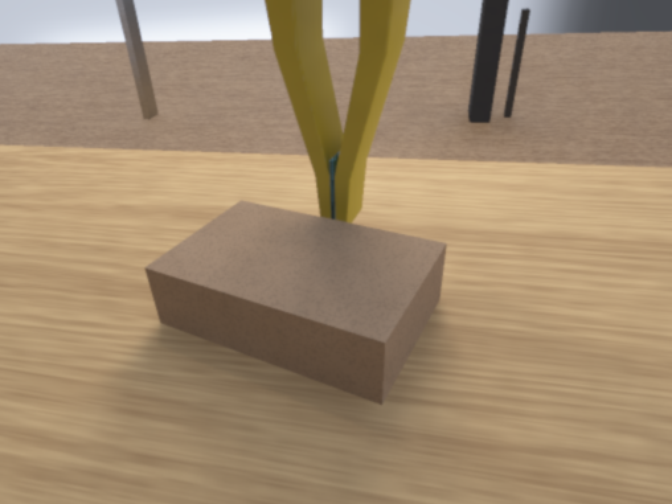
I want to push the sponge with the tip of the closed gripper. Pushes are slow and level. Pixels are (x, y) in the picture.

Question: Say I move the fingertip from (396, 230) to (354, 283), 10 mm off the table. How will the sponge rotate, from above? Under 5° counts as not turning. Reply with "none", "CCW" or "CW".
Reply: CW
